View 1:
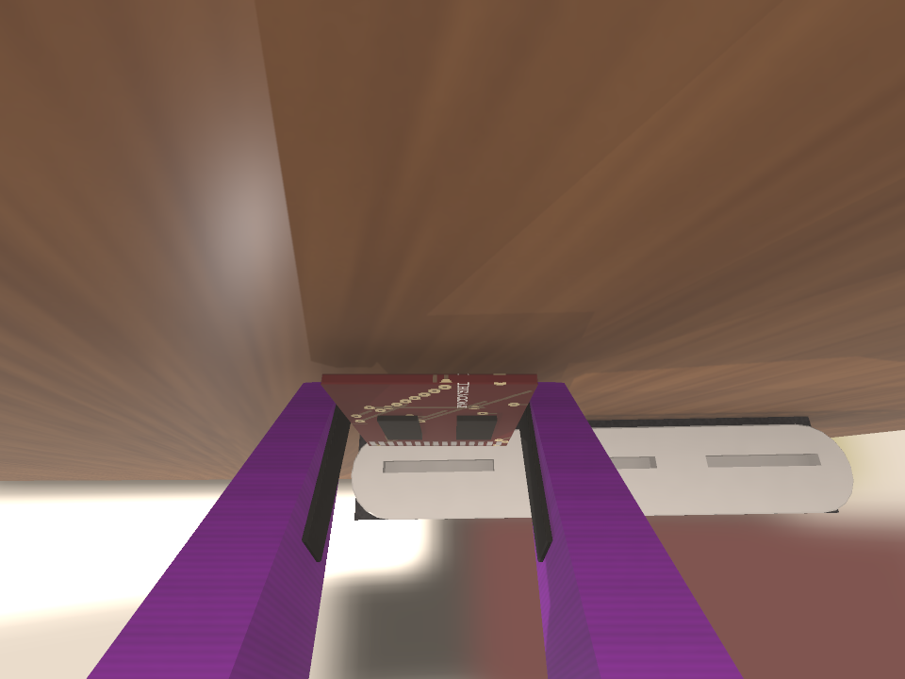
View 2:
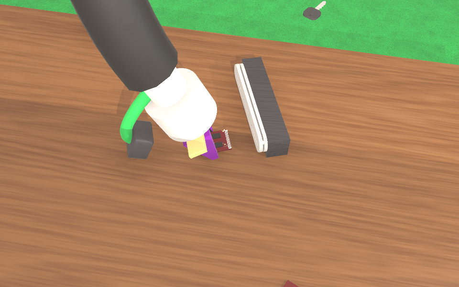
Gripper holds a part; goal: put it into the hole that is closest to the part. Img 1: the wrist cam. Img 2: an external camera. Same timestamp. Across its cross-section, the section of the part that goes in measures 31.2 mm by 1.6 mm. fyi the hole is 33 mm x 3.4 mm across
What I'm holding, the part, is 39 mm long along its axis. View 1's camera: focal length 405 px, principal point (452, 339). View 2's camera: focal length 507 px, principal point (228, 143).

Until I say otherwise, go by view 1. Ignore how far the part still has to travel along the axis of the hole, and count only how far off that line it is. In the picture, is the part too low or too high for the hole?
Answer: It's too high in the picture.
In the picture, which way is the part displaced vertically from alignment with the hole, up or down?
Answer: Up
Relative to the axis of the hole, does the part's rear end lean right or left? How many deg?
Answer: 1° right
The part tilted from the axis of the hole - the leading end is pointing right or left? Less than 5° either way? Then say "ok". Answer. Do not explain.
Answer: ok
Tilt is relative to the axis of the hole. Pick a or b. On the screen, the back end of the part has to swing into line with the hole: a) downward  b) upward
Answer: a
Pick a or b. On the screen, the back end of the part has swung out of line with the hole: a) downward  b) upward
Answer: b
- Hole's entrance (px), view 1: (438, 466)
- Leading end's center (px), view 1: (437, 442)
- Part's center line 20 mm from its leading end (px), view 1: (434, 416)
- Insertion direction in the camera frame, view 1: [0.02, 0.35, 0.94]
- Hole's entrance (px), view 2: (254, 134)
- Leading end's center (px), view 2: (229, 138)
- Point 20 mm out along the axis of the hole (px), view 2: (238, 136)
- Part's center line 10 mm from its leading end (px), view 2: (221, 140)
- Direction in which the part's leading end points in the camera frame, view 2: [0.98, -0.19, 0.05]
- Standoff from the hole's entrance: 31 mm
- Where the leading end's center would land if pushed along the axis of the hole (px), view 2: (253, 135)
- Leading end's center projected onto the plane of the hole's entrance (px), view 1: (443, 454)
